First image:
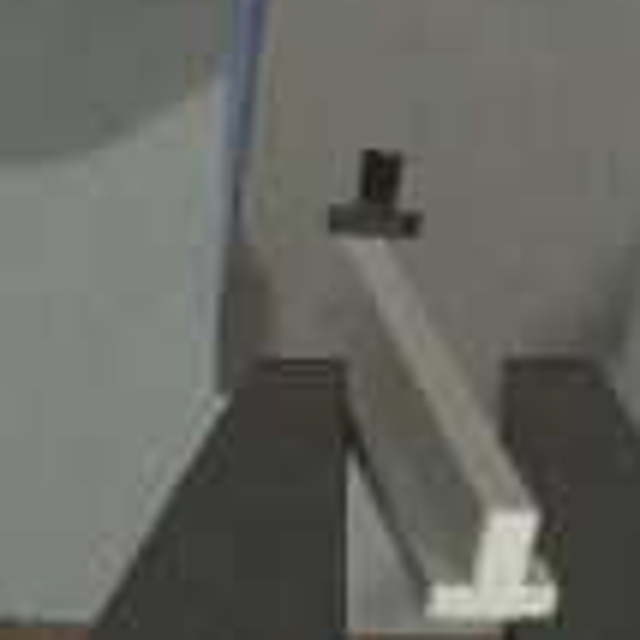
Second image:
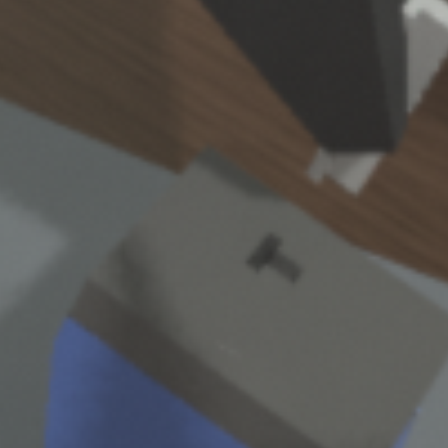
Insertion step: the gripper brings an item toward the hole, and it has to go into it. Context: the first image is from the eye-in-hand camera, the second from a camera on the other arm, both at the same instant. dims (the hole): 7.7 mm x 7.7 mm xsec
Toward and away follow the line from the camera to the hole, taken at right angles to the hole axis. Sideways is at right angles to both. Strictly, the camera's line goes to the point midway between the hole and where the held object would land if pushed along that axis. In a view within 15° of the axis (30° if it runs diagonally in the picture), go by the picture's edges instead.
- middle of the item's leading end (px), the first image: (353, 281)
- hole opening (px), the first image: (378, 194)
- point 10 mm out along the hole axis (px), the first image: (387, 240)
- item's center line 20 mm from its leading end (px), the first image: (417, 407)
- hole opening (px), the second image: (278, 262)
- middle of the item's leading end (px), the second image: (339, 173)
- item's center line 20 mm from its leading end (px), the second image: (386, 97)
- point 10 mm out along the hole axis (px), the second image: (303, 224)
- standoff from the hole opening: 19.6 mm
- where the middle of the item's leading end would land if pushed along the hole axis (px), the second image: (290, 249)
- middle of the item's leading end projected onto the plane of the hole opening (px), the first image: (339, 187)

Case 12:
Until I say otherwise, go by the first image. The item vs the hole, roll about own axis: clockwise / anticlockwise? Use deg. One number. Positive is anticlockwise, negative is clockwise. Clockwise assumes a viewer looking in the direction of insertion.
-2

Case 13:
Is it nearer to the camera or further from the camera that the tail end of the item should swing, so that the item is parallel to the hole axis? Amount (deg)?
nearer, 3°

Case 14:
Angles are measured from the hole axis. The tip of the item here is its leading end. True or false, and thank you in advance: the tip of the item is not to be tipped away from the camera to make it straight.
False

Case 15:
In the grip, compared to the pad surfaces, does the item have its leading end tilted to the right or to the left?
left

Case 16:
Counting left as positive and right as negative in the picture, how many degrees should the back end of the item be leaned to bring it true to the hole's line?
8°

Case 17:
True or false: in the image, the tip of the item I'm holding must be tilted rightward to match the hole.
True

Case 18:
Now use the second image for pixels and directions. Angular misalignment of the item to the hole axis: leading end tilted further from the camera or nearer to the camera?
further

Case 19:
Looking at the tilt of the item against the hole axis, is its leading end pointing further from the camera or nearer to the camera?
further
